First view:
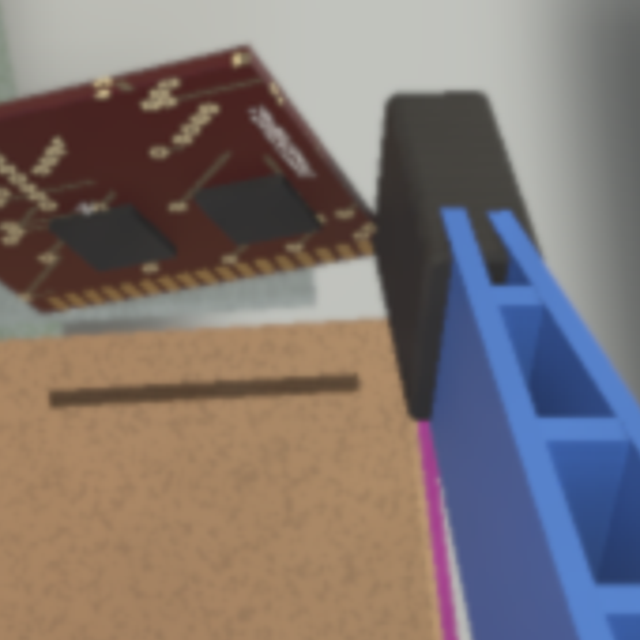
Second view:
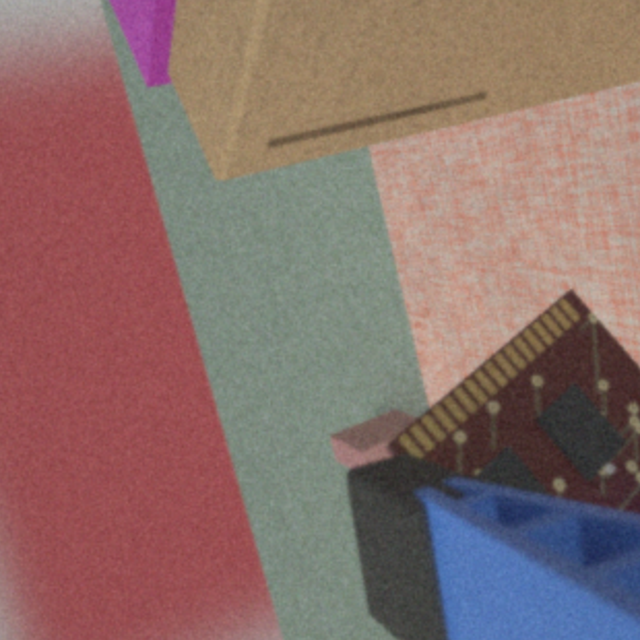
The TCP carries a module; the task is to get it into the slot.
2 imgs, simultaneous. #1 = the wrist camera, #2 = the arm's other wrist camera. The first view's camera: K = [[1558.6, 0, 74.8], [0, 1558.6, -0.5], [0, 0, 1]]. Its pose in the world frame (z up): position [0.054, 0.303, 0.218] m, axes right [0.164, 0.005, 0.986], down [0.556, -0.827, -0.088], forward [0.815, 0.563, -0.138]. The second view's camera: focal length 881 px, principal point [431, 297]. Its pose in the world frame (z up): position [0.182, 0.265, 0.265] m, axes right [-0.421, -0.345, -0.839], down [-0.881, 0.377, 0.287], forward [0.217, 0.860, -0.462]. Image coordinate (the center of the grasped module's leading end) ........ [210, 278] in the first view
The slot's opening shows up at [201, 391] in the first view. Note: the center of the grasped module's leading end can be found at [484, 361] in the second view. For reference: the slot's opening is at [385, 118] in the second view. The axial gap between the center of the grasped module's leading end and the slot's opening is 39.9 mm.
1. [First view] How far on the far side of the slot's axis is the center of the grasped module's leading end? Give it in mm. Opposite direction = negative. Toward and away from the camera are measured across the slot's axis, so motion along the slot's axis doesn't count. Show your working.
The first view: leading end at [210, 278], slot at [201, 391]
The second view: leading end at [484, 361], slot at [385, 118]
Let g be the gap along the axis, d the offset away from the first view's camera, and s the offset to the right in the first view
s ≈ 4.1 mm
In the first view it looks 10.0 mm out along the axis: 0.32 g + 0.95 d - 0.03 s = 10.0
In the second view it looks 34.2 mm out along the axis: 0.9 g + 0.41 d - 0.14 s = 34.2
Solving: g = 39.9 mm, d = -2.8 mm
Final answer: -2.8
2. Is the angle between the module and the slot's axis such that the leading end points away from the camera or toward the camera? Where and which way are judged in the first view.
Toward
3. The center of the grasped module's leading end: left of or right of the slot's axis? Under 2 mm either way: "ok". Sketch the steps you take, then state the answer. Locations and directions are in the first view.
Leading end at [210, 278], slot at [201, 391]
Gap along the axis ≈ 39.9 mm
Pushed straight in, it lands at [241, 404]
Its miss has a component of 34.4 px right
Scale that way ≈ 8.31 px/mm
Offset = 34.4 / 8.31 = 4.1 mm
Final answer: Right
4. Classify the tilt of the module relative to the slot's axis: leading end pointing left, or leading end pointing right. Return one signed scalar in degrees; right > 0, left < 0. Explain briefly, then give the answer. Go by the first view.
Leading end at [210, 278]
30 mm back along its center line: [80, 151]
If it were straight, that would be at [177, 140]
The difference has a component of 97.4 px left
At about 12.01 px/mm, that's 97.4 / 12.01 = 8.1 mm
Its rear end leans asin(8.1 / 30) = 16° that way, so its leading end points right
Final answer: 16
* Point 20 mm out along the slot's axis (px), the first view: [184, 333]
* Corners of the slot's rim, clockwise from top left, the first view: [49, 390], [358, 373], [360, 392], [49, 408]
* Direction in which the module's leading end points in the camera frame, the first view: [0.43, 0.49, 0.76]
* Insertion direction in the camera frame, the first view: [0.16, 0.53, 0.83]
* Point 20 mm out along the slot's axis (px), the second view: [443, 232]
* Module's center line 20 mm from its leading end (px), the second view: [584, 478]
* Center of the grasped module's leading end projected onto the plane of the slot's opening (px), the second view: [361, 116]
